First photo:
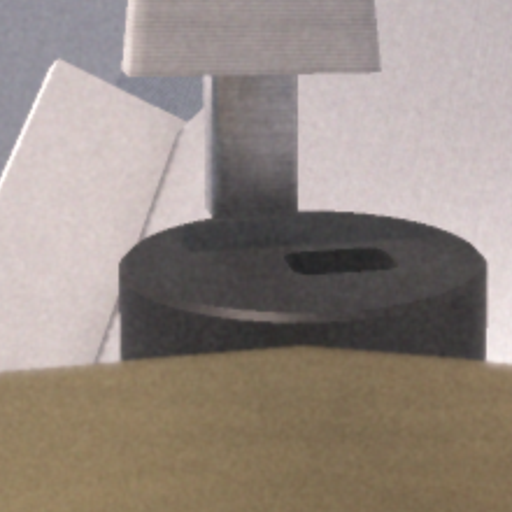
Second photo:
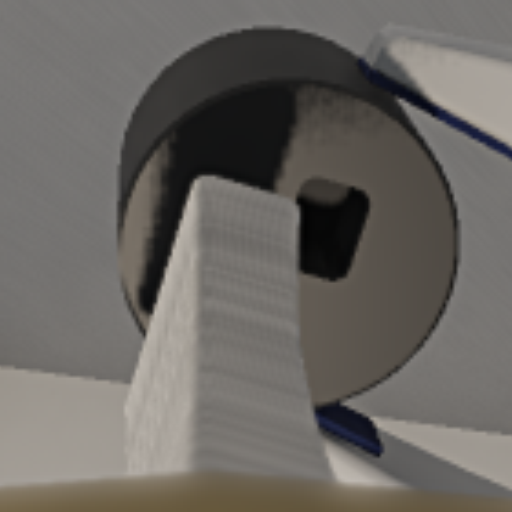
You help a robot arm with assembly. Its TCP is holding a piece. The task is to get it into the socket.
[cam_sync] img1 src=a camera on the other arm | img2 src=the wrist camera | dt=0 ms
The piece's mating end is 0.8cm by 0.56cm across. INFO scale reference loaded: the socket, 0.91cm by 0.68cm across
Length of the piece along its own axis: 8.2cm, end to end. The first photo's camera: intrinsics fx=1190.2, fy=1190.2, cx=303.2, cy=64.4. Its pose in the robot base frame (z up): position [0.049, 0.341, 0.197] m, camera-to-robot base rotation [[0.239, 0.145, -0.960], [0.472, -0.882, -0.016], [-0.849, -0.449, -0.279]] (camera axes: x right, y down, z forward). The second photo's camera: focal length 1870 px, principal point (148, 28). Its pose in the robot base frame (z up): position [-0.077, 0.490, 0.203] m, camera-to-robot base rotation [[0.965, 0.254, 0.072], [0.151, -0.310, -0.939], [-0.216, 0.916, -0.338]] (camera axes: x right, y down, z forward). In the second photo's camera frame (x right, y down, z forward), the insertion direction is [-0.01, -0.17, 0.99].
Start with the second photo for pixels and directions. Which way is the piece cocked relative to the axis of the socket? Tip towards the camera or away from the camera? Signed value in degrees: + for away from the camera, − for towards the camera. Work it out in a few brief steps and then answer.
Tip at (211, 270)
30 mm back along its center line: (211, 378)
If it were straight, that would be at (226, 388)
The difference has a component of 12.8 px towards the camera
At about 12.77 px/mm, that's 12.8 / 12.77 = 1.0 mm
Its back end leans asin(1.0 / 30) = 2° that way, so its tip points away from the camera
Final answer: 2
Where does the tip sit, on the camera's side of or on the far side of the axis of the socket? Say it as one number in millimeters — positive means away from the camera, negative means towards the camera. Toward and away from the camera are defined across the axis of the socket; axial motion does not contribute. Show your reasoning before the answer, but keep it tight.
The second photo: tip at (211, 270), socket at (324, 229)
The first photo: tip at (251, 211), socket at (340, 260)
Let g be the gap along the axis, d the offset away from the second photo's camera, and s the offset to the right in the second photo
s ≈ -10.9 mm
In the second photo it looks 0.1 mm out along the axis: 0.29 g + 0.95 d + 0.11 s = 0.1
In the first photo it looks 4.4 mm out along the axis: 0.96 g - 0.2 d - 0.2 s = 4.4
Solving: g = 2.4 mm, d = 0.6 mm
Final answer: 0.6
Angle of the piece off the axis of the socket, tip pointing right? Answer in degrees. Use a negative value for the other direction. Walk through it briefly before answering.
Tip at (211, 270)
30 mm back along its center line: (211, 378)
If it were straight, that would be at (226, 388)
The difference has a component of 12.5 px left
At about 13.36 px/mm, that's 12.5 / 13.36 = 0.9 mm
Its back end leans asin(0.9 / 30) = 2° that way, so its tip points right
Final answer: 2
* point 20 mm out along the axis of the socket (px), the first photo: (340, 26)
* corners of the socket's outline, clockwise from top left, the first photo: (279, 253), (380, 246), (403, 268), (296, 276)
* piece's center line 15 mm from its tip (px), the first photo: (250, 47)
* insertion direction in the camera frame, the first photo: [0.00, 0.99, 0.13]
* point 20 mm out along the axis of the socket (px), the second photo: (349, 296)
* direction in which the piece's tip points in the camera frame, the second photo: [0.03, -0.14, 0.99]
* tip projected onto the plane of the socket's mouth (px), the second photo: (210, 263)
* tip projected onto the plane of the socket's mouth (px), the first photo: (251, 236)
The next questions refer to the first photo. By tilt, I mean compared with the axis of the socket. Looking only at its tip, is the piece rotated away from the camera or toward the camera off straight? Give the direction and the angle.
Toward the camera, 3°
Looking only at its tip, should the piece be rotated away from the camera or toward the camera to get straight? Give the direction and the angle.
Away from the camera, 3°
